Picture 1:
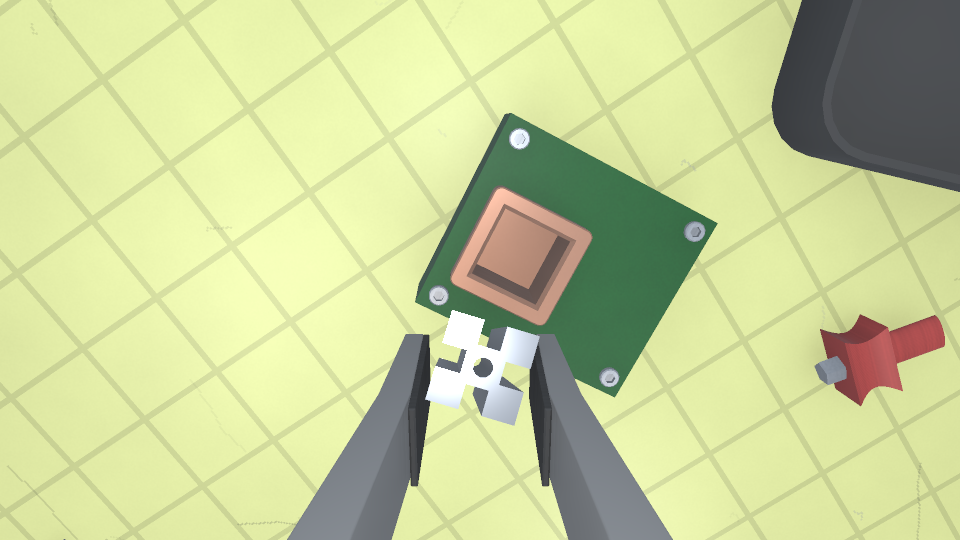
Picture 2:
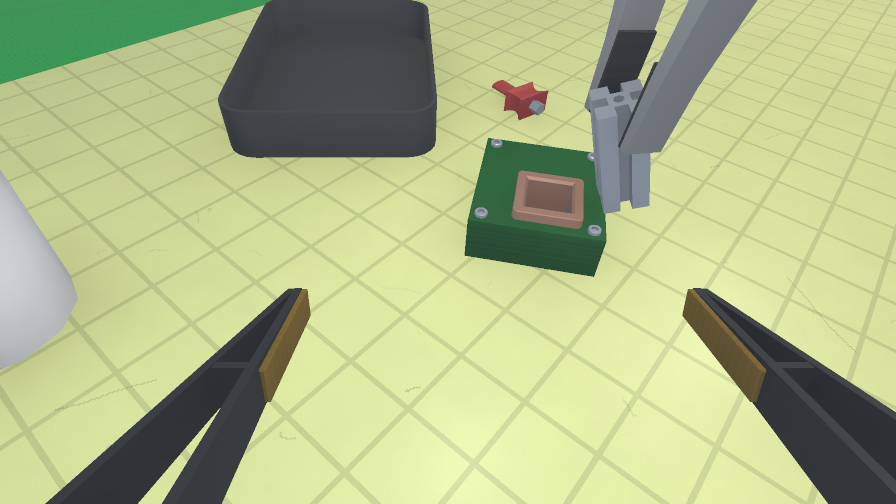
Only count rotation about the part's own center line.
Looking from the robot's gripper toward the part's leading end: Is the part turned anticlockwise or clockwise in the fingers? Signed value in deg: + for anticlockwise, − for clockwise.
-17
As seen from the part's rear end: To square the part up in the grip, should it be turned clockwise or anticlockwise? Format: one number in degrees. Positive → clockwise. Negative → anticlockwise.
-17
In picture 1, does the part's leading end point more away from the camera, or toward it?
away
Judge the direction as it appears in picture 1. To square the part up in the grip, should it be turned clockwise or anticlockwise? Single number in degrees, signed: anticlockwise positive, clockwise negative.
17
